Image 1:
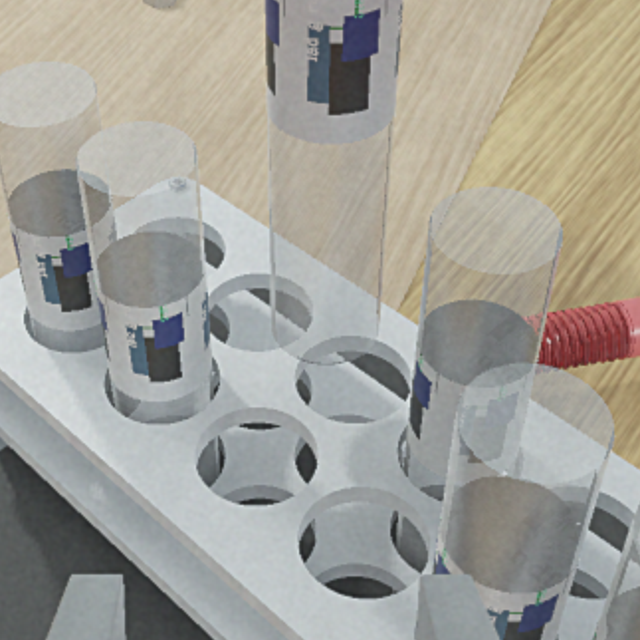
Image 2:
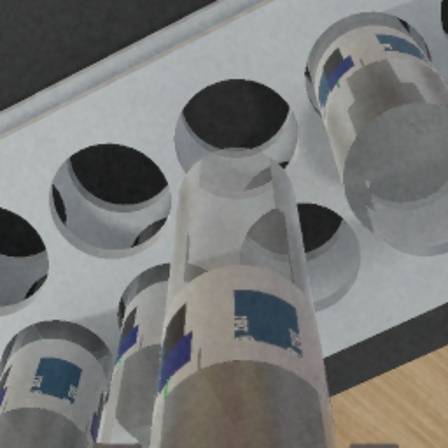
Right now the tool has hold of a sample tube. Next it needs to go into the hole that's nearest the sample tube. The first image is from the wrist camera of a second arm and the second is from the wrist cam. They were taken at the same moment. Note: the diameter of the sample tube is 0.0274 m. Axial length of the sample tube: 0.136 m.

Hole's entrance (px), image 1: [353, 378]
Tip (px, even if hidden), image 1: [325, 327]
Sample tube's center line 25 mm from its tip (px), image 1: [326, 254]
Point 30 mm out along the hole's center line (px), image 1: [357, 298]
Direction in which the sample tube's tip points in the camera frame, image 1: [0.03, 0.72, 0.70]
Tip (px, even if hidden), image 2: [236, 202]
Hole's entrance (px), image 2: [237, 140]
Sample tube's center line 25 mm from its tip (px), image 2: [237, 243]
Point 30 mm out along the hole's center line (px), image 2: [238, 179]
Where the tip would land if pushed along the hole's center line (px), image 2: [235, 171]
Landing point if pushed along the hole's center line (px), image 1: [323, 384]
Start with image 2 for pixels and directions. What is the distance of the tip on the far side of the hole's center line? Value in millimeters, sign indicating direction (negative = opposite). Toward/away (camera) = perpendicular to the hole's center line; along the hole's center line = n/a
+8.3
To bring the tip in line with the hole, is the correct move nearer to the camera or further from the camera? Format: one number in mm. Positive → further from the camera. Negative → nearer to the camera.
-8.3
